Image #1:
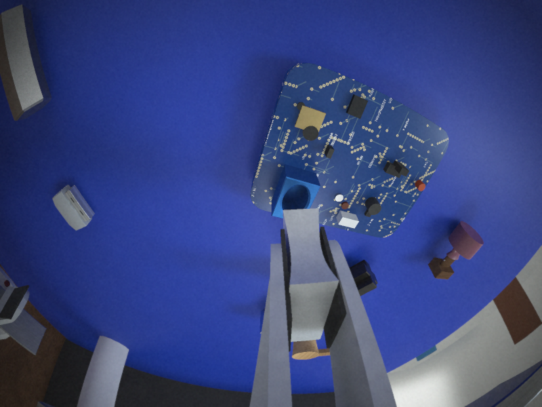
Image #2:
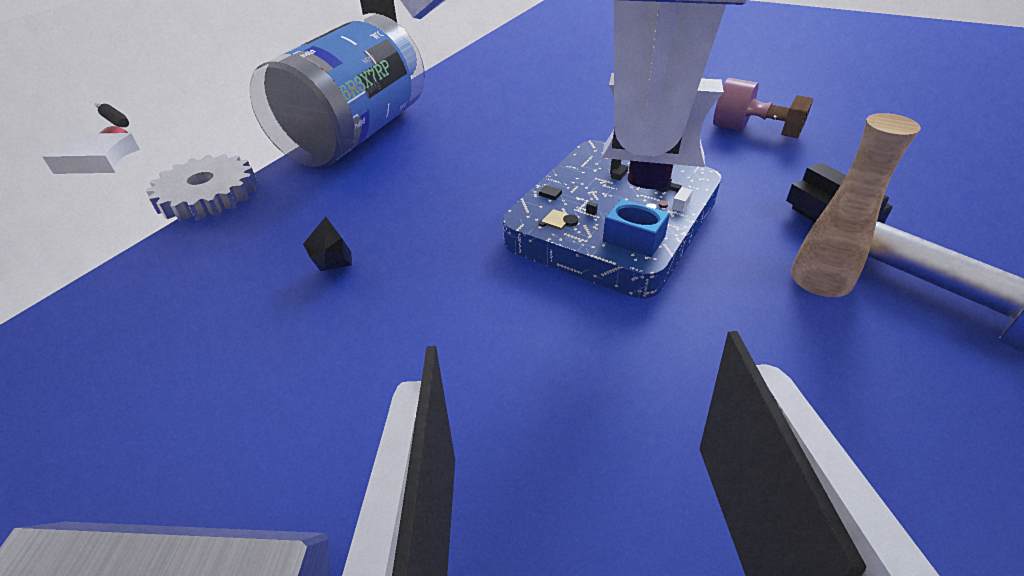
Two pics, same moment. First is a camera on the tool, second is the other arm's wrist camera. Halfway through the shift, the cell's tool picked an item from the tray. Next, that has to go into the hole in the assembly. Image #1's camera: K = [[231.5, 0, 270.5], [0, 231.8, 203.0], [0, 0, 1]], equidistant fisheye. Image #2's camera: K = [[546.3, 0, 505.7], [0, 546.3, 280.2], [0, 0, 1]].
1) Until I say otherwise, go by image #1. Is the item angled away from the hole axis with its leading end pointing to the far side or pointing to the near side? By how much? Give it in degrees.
near side, 1°
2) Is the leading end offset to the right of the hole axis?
no
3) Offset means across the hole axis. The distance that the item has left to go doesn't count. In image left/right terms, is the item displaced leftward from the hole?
Yes
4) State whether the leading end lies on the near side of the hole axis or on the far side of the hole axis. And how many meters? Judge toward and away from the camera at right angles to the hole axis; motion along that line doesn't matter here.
far side, 0.0018 m
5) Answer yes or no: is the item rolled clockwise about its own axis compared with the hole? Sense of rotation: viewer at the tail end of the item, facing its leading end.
no
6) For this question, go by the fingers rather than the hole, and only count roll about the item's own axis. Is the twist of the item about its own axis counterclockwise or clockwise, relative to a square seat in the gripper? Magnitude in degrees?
0°
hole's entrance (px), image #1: (295, 202)
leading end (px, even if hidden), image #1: (296, 228)
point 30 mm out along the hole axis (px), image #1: (302, 257)
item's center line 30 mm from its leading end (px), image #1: (306, 300)
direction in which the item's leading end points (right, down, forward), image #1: [-0.02, -0.58, 0.81]
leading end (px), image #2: (648, 182)
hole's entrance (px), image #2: (637, 214)
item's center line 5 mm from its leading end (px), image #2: (650, 169)
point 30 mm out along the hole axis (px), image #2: (648, 140)
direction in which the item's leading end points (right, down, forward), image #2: [0.02, 0.76, 0.65]
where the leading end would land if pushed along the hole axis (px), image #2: (642, 216)
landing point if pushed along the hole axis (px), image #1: (293, 205)
